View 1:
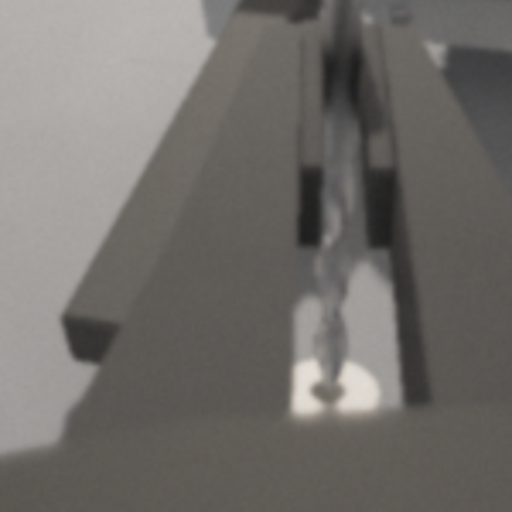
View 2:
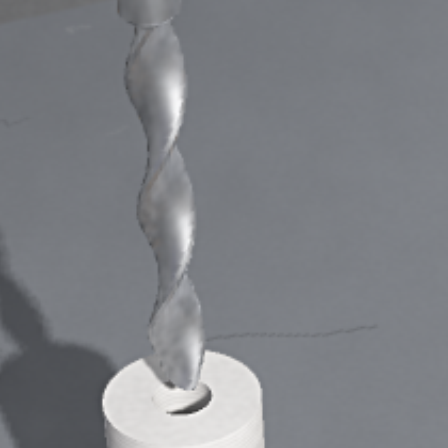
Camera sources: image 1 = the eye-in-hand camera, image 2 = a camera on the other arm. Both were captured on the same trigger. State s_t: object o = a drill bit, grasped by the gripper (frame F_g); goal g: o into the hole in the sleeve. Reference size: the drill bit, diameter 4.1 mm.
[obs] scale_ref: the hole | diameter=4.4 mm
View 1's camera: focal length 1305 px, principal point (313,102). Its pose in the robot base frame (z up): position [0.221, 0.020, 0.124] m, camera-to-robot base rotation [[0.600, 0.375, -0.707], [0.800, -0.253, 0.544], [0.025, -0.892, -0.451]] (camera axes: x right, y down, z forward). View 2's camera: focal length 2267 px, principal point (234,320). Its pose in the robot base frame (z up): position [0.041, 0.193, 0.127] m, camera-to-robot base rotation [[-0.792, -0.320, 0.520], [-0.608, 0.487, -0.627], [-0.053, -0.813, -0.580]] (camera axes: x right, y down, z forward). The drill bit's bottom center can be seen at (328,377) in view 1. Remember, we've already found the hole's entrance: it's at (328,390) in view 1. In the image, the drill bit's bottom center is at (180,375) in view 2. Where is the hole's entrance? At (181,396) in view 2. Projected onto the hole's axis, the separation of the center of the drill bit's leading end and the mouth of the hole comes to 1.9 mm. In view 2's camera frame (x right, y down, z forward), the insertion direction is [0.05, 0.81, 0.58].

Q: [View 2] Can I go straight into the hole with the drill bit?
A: Yes. It's lined up and straight, so guide it straight in.
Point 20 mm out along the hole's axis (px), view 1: (333,244)
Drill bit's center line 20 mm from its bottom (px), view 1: (334,229)
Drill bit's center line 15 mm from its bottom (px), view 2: (165,200)
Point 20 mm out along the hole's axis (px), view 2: (162,161)
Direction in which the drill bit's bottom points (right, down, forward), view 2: [0.05, 0.81, 0.58]
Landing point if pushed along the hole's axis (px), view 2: (181,396)
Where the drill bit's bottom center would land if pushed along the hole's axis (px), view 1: (328,390)
